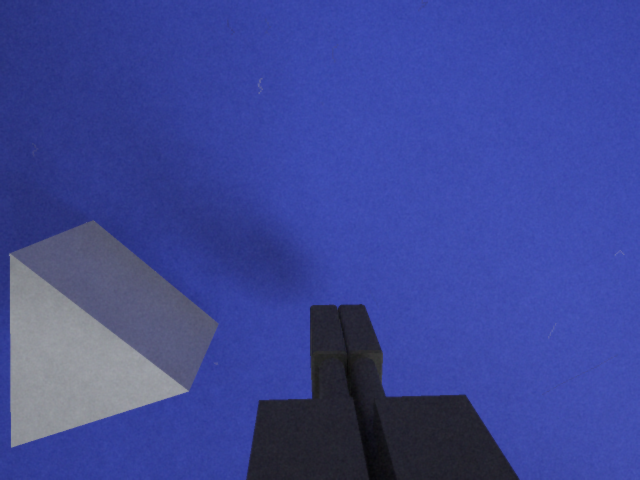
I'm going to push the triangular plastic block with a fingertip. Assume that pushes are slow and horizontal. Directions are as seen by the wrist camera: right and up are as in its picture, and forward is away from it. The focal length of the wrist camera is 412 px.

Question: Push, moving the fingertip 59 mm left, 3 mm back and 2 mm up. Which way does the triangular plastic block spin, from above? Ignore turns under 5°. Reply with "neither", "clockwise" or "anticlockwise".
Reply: clockwise
